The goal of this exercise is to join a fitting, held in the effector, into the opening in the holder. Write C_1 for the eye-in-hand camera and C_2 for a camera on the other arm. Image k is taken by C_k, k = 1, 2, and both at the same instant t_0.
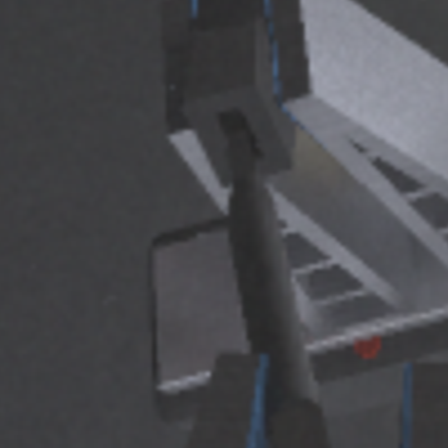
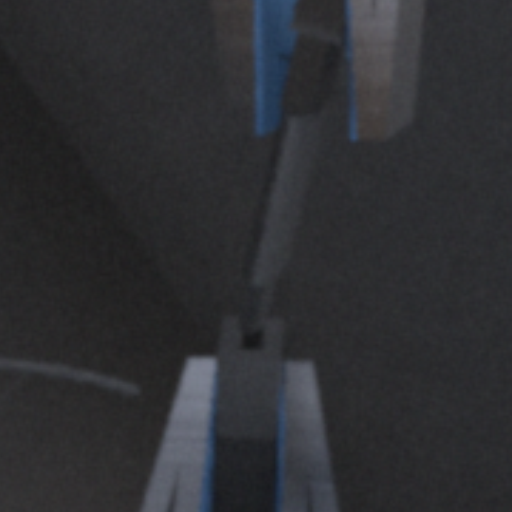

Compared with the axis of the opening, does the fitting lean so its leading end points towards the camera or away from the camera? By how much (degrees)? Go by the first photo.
3° towards
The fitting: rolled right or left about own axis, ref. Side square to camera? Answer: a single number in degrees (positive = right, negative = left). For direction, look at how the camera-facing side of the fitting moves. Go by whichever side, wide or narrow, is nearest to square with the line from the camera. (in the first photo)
4
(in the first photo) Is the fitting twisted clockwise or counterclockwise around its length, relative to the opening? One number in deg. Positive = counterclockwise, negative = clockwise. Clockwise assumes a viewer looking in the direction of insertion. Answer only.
-16
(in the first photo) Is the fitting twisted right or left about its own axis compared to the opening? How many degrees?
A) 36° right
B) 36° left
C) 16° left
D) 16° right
D
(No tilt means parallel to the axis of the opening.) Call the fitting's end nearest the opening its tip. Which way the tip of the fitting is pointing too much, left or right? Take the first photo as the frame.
It points too much to the left.
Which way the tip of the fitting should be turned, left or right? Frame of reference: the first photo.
It should be turned to the right.
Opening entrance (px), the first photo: [238, 137]
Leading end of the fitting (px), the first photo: [237, 152]
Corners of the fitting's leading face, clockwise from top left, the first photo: [224, 133], [246, 128], [250, 171], [229, 176]
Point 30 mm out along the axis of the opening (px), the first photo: [214, 384]
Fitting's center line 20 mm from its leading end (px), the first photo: [270, 313]
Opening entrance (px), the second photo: [251, 337]
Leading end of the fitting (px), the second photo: [252, 321]
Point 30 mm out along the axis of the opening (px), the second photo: [259, 126]
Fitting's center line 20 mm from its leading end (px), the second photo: [284, 191]
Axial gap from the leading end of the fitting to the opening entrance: 2.2 mm
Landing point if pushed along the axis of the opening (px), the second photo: [251, 337]
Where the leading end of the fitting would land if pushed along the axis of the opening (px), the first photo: [239, 137]
